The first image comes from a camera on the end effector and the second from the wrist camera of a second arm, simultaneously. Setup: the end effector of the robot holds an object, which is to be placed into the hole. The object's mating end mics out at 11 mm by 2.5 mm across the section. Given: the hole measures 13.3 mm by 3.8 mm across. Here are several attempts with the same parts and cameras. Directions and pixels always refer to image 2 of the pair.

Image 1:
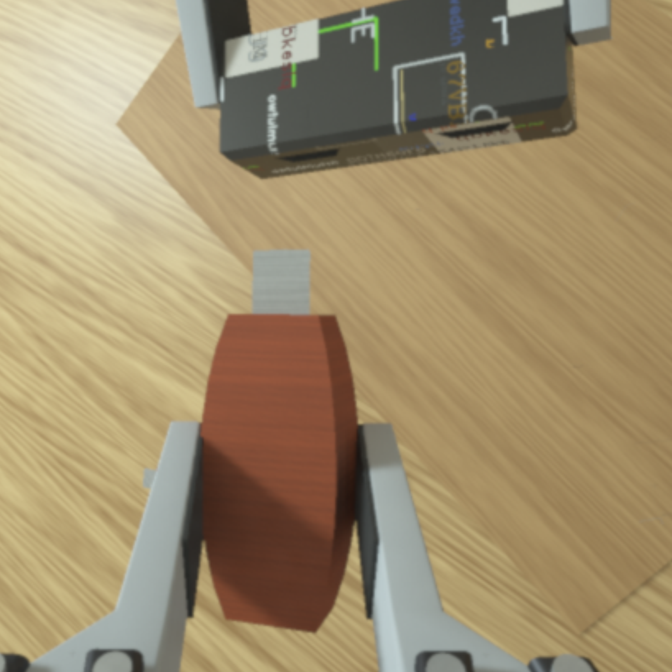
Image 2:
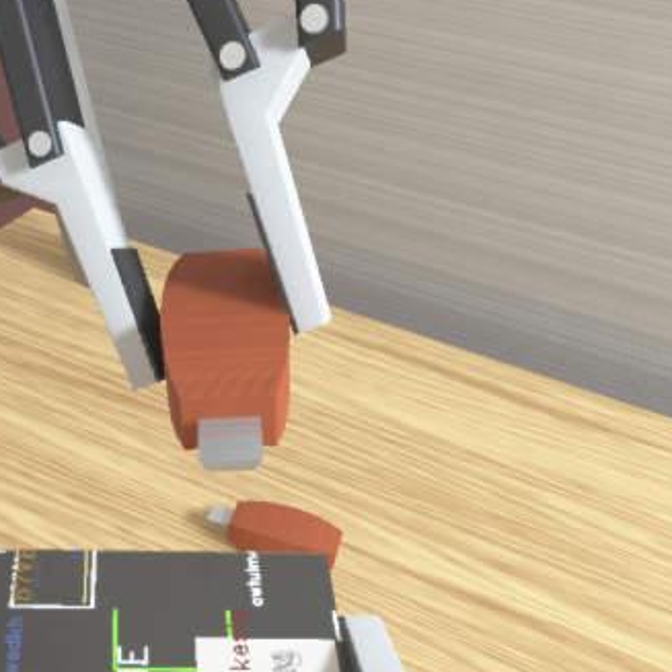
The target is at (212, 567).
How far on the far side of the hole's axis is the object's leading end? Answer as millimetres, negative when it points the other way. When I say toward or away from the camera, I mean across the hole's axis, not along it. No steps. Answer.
-3
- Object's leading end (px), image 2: (231, 465)
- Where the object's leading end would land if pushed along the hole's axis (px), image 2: (239, 553)
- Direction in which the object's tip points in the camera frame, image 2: [-0.06, 0.64, -0.76]
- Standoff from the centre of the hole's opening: 18 mm

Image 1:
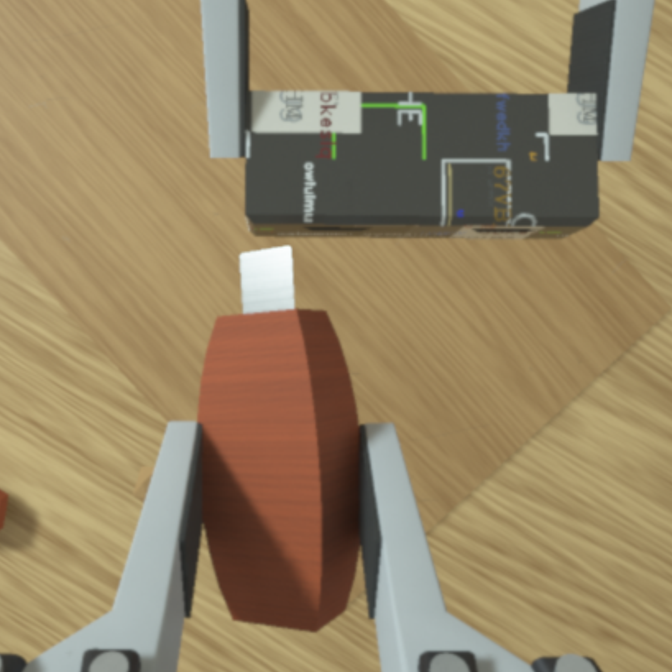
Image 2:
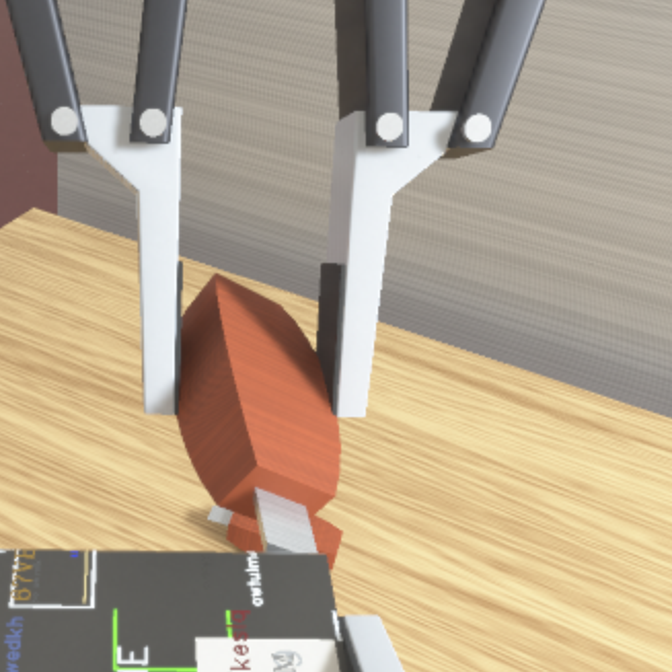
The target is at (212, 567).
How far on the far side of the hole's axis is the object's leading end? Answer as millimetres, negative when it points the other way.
4
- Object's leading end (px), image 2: (288, 555)
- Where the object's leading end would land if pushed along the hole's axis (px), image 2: (291, 575)
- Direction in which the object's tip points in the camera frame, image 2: [0.06, 0.72, -0.69]
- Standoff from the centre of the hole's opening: 4 mm
